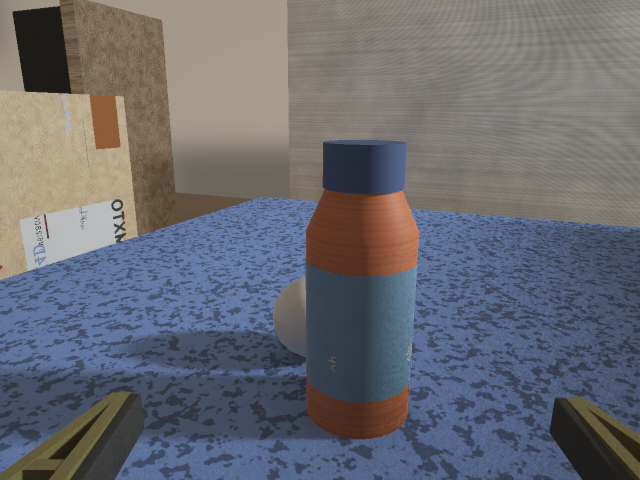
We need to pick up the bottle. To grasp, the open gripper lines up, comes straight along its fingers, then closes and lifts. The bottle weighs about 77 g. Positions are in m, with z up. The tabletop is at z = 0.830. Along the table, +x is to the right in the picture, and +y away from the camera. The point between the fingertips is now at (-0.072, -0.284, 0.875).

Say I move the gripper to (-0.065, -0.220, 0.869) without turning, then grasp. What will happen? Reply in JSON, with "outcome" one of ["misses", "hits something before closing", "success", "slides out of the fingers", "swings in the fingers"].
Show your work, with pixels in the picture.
Open fingertips: (229, 316) and (482, 318)
Their height above the table: 0.039 m
Way in: clear.
The fingers overlap it by 0.016 m from their tips.
Width at the pads: 0.038 m
Once gripped, the pads press on it about 15° from head-on.
Weight: about 77 g
Center of mass: (359, 297)
The pads can hold that.
Answer: {"outcome": "success"}

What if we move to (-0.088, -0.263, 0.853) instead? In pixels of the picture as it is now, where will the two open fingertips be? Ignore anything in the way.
(121, 434) and (447, 438)

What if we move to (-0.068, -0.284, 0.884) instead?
(158, 377) and (574, 382)

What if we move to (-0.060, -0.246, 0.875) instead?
(229, 334) and (531, 337)
